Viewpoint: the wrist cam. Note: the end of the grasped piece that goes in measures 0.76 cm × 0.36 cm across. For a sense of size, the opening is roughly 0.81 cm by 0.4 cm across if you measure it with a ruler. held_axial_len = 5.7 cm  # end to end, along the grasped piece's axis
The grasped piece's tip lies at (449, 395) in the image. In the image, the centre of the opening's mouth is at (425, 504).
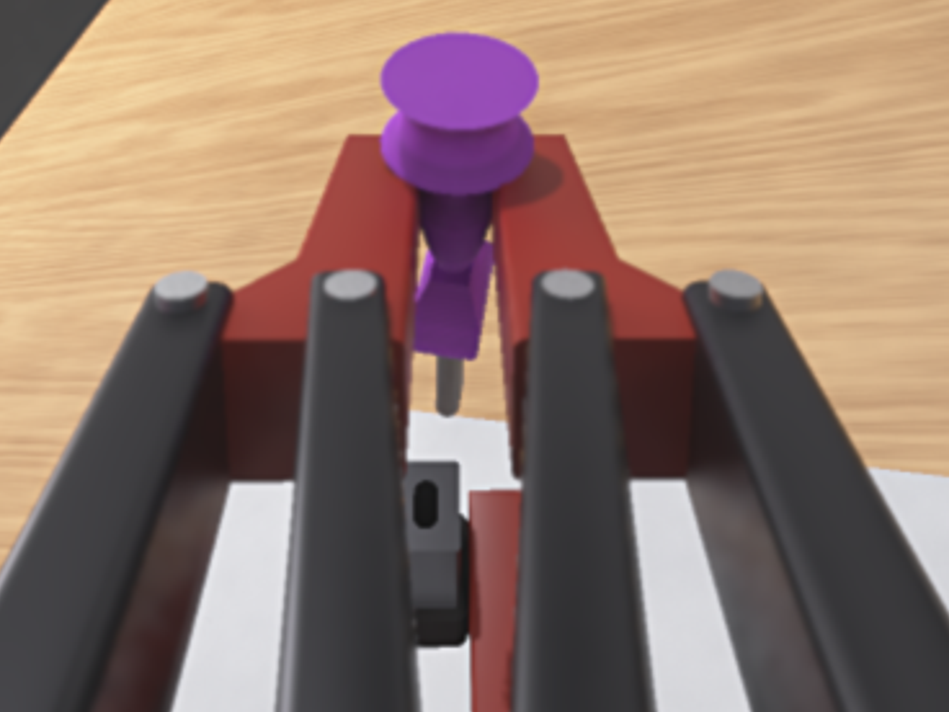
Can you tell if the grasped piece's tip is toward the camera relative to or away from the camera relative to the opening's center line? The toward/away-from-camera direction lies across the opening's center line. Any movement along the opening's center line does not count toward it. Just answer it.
away
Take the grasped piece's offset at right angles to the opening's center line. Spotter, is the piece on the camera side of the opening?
No
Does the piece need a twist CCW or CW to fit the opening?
It needs a 9° twist CCW.
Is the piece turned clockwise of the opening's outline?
Yes.
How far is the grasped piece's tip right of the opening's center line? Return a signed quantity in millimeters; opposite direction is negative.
3.7
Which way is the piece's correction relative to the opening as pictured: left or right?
Left
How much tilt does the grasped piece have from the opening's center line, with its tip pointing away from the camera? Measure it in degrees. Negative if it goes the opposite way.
1
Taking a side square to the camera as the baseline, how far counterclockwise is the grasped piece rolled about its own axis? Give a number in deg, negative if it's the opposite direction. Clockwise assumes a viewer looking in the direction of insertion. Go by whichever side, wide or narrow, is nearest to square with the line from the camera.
-8
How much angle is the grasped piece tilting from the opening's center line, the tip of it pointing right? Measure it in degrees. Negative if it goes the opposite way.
-1
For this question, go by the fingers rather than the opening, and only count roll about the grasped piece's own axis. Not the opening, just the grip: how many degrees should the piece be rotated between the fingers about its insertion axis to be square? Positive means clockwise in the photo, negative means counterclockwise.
-9°
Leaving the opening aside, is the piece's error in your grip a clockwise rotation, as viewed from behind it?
Yes
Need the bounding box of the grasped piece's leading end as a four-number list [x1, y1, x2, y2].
[435, 373, 463, 418]
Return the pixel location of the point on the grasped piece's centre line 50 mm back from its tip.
(458, 124)
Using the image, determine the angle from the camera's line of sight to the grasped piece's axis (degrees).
37°
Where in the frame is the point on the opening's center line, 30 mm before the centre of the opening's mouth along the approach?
(423, 372)
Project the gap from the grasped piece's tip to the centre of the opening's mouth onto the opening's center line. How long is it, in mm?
23.2 mm
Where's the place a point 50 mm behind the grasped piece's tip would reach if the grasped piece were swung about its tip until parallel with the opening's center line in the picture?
(450, 121)
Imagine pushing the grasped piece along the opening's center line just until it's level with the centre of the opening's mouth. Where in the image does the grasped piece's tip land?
(449, 495)
